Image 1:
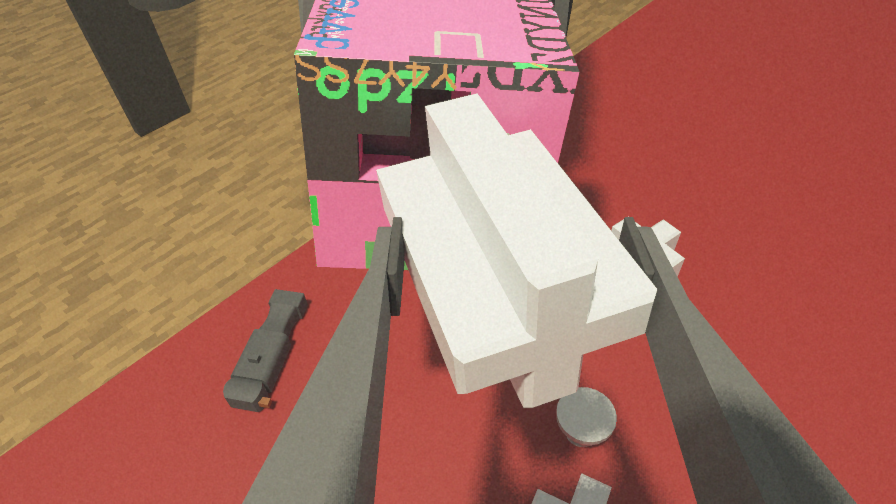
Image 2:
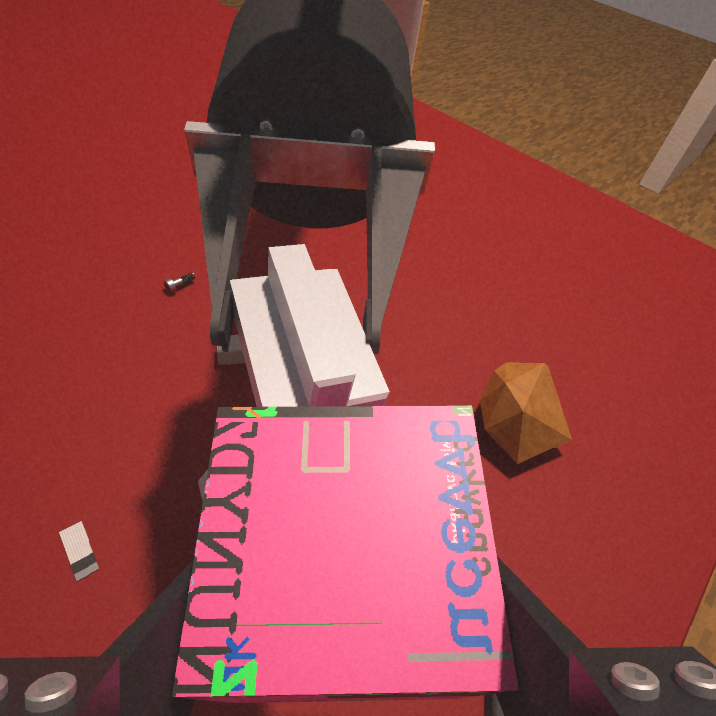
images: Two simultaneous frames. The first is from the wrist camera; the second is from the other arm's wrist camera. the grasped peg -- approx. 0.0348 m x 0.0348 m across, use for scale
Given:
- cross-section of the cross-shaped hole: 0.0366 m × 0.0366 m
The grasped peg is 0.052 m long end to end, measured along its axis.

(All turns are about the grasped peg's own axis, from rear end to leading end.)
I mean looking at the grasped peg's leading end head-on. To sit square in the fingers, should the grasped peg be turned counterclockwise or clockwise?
Counterclockwise

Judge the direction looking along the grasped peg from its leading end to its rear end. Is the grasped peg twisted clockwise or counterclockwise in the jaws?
Clockwise

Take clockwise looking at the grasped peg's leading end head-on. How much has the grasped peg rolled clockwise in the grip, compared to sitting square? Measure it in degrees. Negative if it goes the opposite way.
+4

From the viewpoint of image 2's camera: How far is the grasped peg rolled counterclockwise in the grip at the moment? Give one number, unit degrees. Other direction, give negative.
-4
